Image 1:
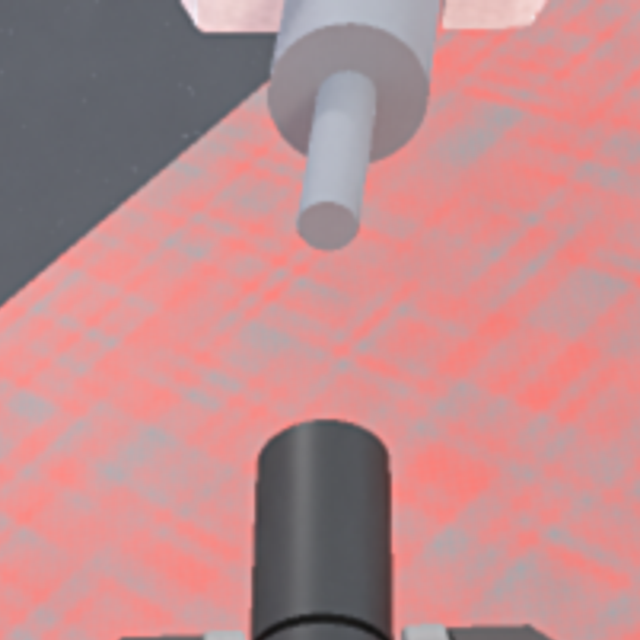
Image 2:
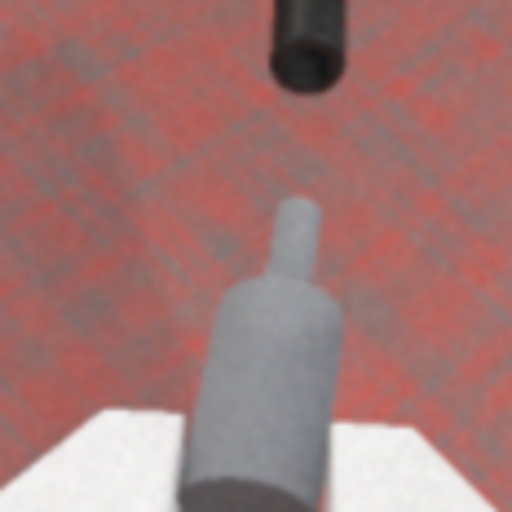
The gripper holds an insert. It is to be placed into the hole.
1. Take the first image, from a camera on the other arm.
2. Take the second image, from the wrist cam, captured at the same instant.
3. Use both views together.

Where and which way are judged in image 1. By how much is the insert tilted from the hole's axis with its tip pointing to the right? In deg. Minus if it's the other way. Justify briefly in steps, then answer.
Tip at (327,226)
20 mm back along its center line: (356,38)
If it were straight, that would be at (328,41)
The difference has a component of 27.4 px to the right
At about 13.82 px/mm, that's 27.4 / 13.82 = 2.0 mm
Its tail end leans asin(2.0 / 20) = 6° that way, so its tip points to the left
Answer: -6
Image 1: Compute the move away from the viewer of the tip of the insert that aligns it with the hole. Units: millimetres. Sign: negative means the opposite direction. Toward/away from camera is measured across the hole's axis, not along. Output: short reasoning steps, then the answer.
Image 1: tip at (327,226), hole at (323,462)
Image 2: tip at (300,212), hole at (307,67)
Let g be the gap along the axis, d the offset away from image 1's camera, and s the offset to the right in image 1
s ≈ 0.1 mm
In image 1 it looks 15.3 mm out along the axis: 0.74 g - 0.68 d = 15.3
In image 2 it looks 13.0 mm out along the axis: 0.62 g + 0.78 d - 0.07 s = 13.0
Solving: g = 20.8 mm, d = 0.1 mm
Answer: -0.1
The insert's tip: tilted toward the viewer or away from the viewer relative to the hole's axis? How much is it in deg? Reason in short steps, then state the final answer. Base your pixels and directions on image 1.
Tip at (327,226)
20 mm back along its center line: (356,38)
If it were straight, that would be at (328,41)
The difference has a component of 1.5 px toward the viewer
At about 12.73 px/mm, that's 1.5 / 12.73 = 0.1 mm
Its tail end leans asin(0.1 / 20) = 0° that way
Answer: 0°
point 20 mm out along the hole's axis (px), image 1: (325,234)
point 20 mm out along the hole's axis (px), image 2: (301,206)
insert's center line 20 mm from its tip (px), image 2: (269,380)
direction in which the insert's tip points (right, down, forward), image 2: [0.17, -0.84, 0.52]
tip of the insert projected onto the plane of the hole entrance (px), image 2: (306,67)
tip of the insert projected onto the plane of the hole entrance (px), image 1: (325,462)
